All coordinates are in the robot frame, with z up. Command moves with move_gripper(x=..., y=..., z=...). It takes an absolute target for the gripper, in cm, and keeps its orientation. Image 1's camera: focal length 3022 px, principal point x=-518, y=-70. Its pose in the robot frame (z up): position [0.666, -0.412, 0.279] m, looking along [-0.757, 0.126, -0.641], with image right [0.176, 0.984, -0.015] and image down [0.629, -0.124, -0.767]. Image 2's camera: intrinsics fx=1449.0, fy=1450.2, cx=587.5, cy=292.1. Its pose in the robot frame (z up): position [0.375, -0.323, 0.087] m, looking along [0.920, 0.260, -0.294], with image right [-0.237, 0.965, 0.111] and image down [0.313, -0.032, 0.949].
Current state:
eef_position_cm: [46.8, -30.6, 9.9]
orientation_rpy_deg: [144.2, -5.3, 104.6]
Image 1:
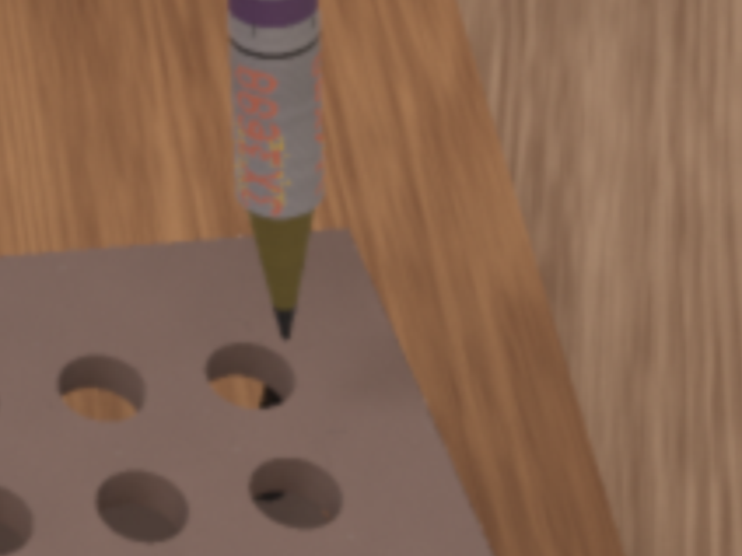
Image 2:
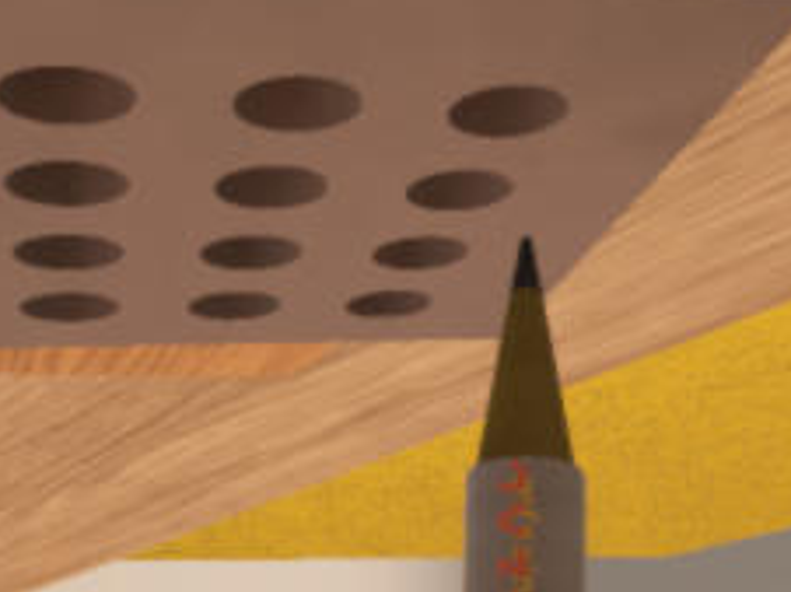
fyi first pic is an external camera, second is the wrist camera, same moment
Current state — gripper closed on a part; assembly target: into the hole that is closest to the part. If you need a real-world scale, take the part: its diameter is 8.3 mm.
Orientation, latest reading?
[144.2, -5.3, 104.6]

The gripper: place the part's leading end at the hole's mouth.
move_gripper(x=46.5, y=-30.7, z=9.0)
